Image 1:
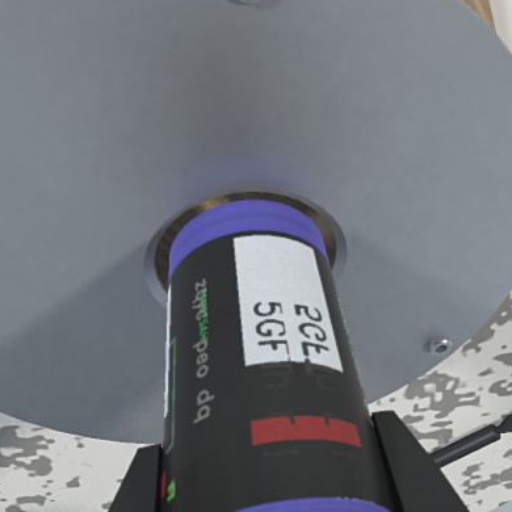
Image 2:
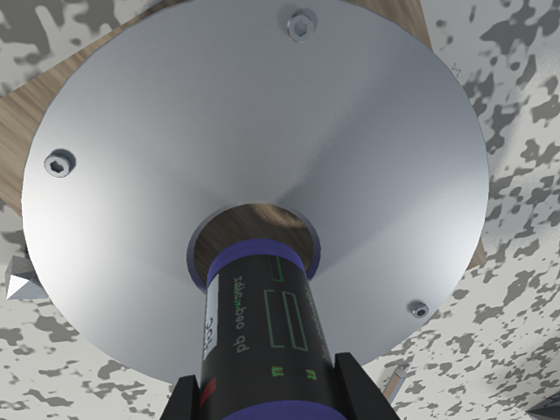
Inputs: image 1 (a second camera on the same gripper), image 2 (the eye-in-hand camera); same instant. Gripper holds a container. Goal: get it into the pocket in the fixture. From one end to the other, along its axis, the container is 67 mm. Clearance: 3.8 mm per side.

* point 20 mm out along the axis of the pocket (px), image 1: (257, 347)
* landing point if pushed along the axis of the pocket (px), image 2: (256, 273)
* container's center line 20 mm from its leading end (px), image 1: (256, 333)
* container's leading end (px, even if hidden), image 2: (256, 275)
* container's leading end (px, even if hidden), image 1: (247, 252)
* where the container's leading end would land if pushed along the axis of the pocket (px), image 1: (246, 248)
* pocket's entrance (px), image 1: (248, 267)

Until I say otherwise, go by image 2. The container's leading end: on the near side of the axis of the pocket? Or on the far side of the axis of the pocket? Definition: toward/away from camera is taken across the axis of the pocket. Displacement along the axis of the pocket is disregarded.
far side
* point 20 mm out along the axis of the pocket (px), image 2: (260, 303)
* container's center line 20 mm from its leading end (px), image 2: (261, 321)
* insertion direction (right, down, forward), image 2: [-0.13, -0.48, 0.87]
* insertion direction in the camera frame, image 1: [-0.14, -0.64, 0.76]
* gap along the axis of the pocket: 1 mm
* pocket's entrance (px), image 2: (255, 259)
